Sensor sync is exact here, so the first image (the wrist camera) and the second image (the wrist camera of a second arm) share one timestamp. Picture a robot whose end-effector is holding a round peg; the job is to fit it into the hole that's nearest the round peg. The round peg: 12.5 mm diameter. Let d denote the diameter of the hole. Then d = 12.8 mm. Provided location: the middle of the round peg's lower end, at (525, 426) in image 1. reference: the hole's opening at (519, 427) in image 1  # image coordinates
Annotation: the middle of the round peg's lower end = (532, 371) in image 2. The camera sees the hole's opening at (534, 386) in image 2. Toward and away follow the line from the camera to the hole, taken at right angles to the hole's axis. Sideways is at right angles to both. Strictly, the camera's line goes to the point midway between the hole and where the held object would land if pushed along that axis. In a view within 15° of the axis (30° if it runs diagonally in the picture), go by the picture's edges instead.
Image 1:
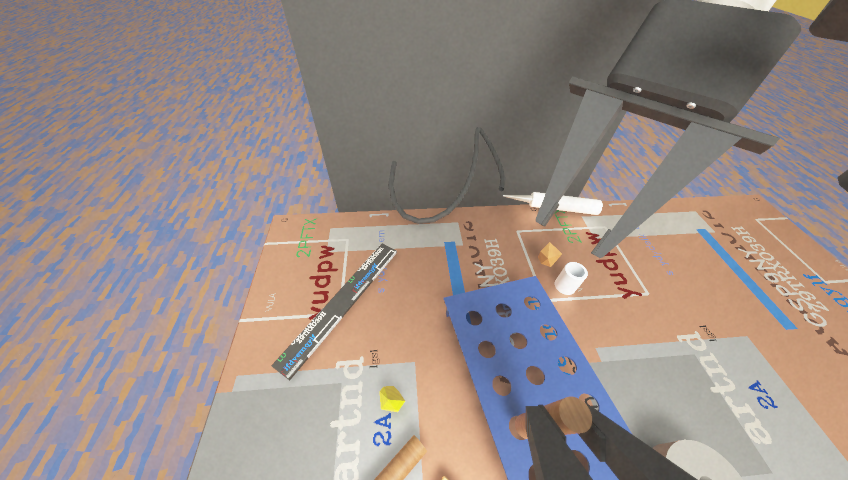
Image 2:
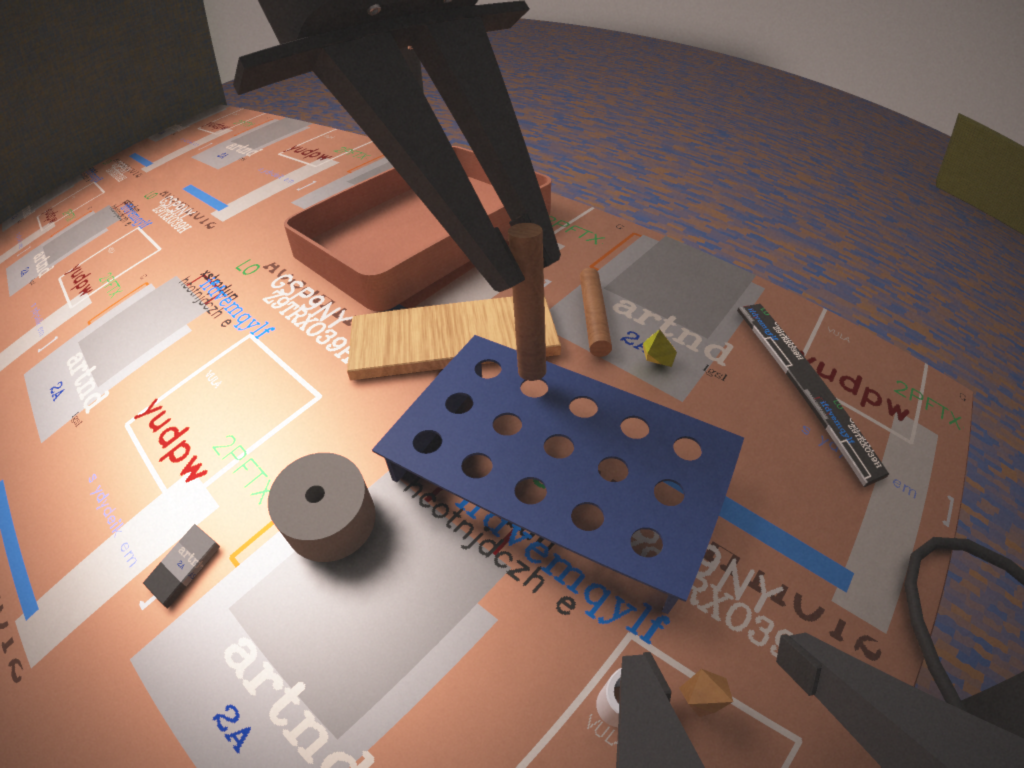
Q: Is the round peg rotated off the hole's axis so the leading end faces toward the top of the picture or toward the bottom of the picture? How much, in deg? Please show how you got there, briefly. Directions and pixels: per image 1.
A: Leading end at (525, 426)
50 mm back along its center line: (557, 418)
If it were straight, that would be at (557, 408)
The difference has a component of 8.8 px toward the bottom of the picture
At about 2.77 px/mm, that's 8.8 / 2.77 = 3.2 mm
Its rear end leans asin(3.2 / 50) = 4° that way, so its leading end points toward the top of the picture
=> 4° up

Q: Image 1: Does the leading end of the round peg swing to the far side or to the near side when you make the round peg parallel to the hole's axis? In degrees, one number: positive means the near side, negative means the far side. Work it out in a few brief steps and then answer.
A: If it were straight, the round peg would be seen about 19° from end-on
It's seen about 17° from end-on
Its rear end leans 19 - 17 = 2° to the near side, so its leading end points to the far side
=> 2

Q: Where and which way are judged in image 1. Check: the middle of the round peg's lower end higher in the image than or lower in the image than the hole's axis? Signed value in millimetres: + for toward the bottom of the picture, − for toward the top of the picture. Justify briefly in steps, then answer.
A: Leading end at (525, 426), hole at (519, 427)
Gap along the axis ≈ 10.2 mm
Pushed straight in, it lands at (520, 428)
Its miss has a component of 1.9 px toward the bottom of the picture
Scale that way ≈ 2.02 px/mm
Offset = 1.9 / 2.02 = 0.9 mm
=> 0.9
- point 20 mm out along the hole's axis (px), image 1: (529, 421)
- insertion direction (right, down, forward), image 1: [-0.02, 0.64, 0.77]
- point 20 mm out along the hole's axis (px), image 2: (534, 355)
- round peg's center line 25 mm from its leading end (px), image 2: (530, 325)
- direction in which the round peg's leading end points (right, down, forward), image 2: [0.07, 0.73, 0.68]
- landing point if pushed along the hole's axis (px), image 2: (532, 387)

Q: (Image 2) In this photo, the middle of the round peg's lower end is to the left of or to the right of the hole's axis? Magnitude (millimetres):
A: 1.1 mm left

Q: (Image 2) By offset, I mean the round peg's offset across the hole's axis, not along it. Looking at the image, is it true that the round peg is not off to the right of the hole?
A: Yes
